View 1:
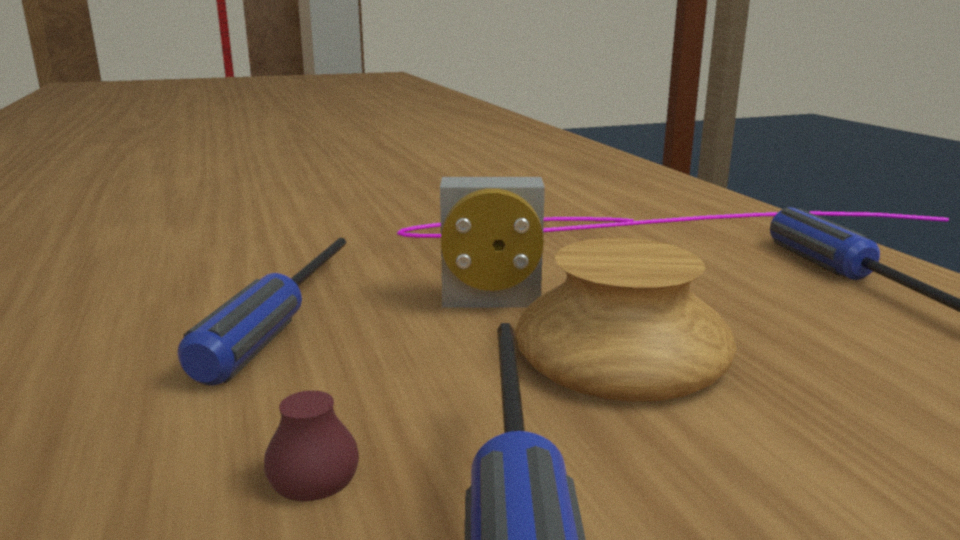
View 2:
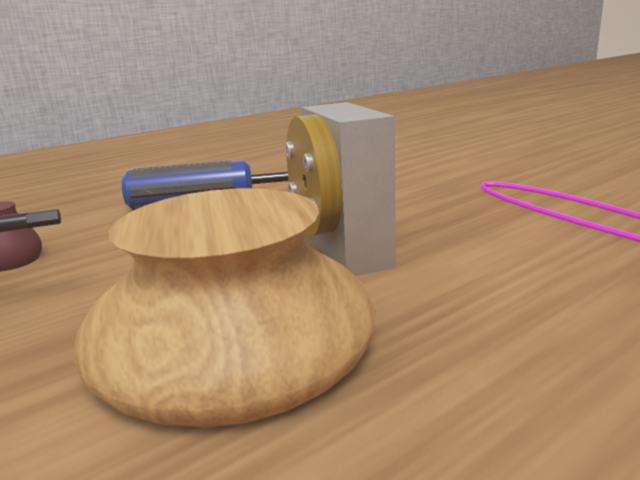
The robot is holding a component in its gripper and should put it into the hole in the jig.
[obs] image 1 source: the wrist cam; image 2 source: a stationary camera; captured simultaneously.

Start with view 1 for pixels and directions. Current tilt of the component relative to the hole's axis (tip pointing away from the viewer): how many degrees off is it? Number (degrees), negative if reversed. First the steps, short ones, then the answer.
If it were straight, the component would be seen about 25° from end-on
It's seen about 25° from end-on
Its rear end leans 25 - 25 = 0°
Final answer: 0
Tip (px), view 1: (505,328)
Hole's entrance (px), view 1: (498,245)
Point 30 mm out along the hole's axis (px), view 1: (500,269)
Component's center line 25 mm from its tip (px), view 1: (508,363)
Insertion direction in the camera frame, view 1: [0.00, -0.35, 0.94]
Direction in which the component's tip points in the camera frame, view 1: [-0.01, -0.34, 0.94]
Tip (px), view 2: (60,216)
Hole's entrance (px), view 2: (304,182)
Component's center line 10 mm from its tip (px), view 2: (28,220)
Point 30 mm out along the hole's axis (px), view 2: (226,193)
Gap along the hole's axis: 87.5 mm
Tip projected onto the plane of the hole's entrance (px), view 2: (304,181)
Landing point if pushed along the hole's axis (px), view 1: (498,245)
